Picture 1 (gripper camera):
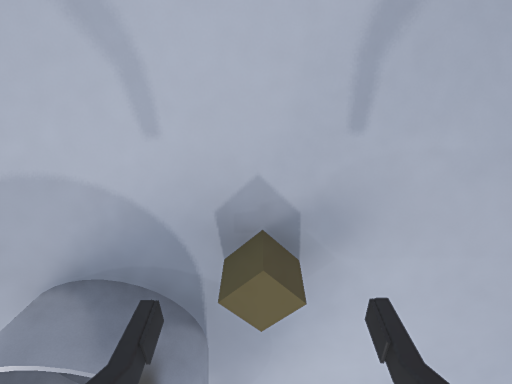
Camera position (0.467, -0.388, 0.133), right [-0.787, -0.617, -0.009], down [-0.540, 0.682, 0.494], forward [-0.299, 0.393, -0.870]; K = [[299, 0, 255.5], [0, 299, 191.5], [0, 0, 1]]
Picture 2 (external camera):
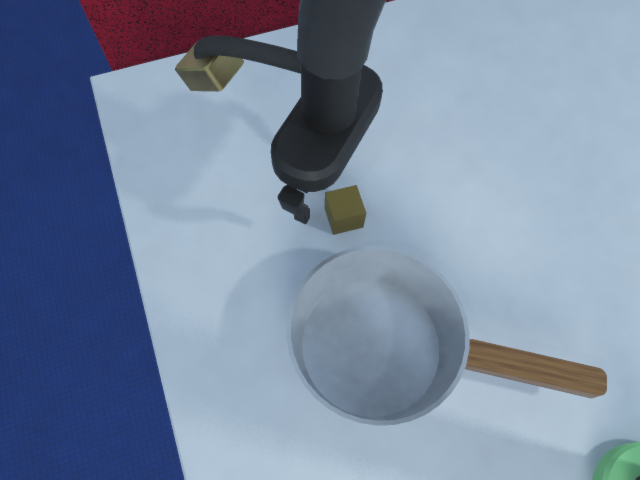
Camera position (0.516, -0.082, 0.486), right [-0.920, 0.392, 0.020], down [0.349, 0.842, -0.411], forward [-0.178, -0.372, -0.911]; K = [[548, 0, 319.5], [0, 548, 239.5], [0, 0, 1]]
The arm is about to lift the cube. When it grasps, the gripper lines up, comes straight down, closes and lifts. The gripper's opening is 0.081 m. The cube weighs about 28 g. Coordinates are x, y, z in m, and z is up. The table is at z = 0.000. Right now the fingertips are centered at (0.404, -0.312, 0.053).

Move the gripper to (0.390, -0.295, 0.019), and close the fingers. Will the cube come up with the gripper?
Yes

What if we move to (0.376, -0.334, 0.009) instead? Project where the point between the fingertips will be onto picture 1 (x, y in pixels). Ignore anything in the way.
(330, 239)

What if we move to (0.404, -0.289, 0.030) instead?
(233, 294)

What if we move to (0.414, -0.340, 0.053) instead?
(292, 255)
